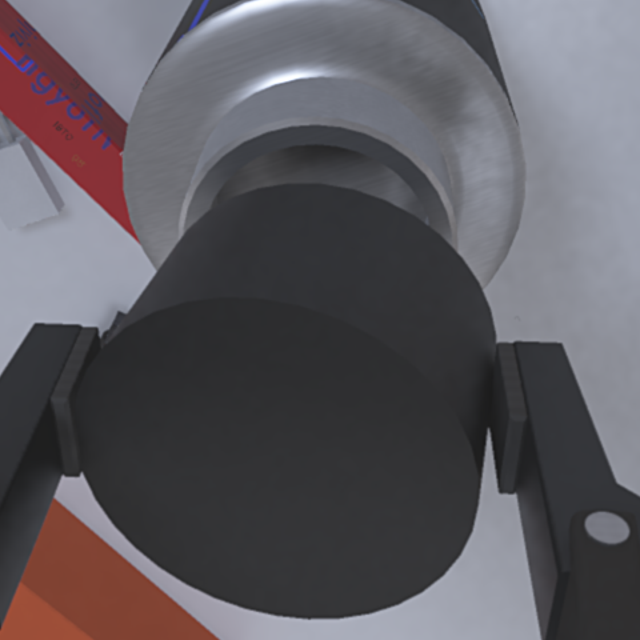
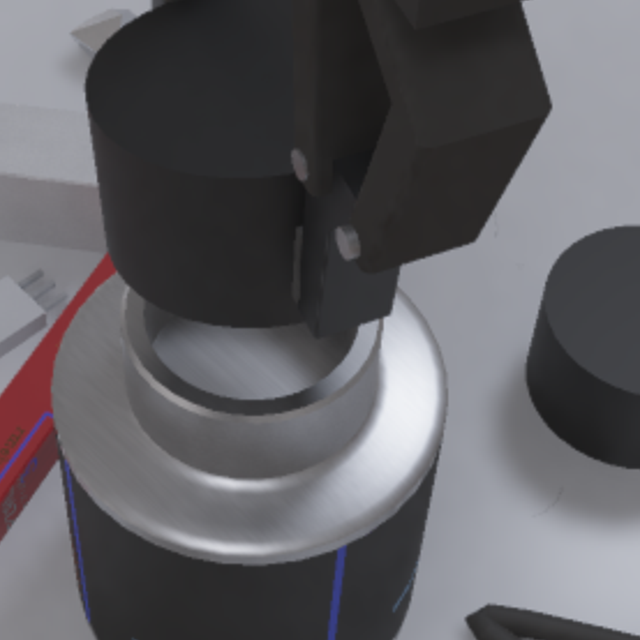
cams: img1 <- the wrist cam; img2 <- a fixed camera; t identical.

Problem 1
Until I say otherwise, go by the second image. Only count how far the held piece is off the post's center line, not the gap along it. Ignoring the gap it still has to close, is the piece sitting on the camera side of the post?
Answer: Yes

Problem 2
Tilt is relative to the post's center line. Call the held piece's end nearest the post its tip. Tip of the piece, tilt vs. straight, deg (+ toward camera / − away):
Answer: 9°

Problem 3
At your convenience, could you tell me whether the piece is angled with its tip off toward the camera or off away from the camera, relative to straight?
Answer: Toward

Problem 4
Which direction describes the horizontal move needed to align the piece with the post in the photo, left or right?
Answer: Left

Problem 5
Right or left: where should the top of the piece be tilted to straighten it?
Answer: right
